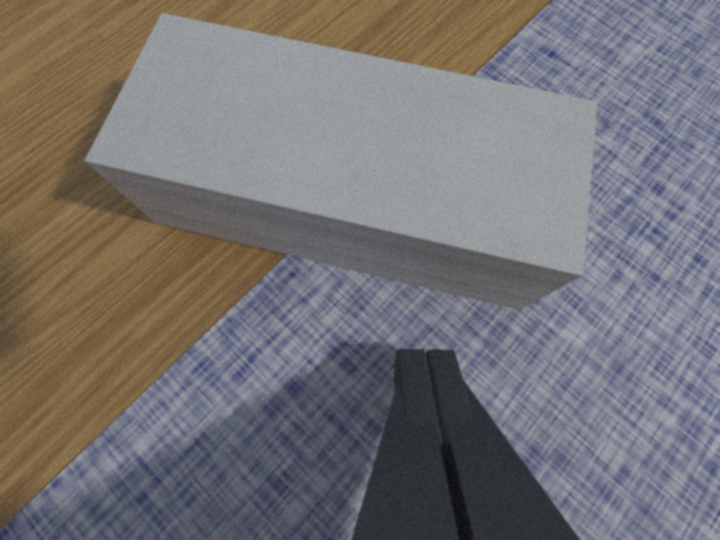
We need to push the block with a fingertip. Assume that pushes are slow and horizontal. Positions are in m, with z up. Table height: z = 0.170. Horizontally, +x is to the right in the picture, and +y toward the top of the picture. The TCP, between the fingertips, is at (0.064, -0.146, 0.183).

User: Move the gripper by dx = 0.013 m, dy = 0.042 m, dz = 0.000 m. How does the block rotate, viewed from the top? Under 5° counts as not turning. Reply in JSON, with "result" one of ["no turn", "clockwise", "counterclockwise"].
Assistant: {"result": "counterclockwise"}
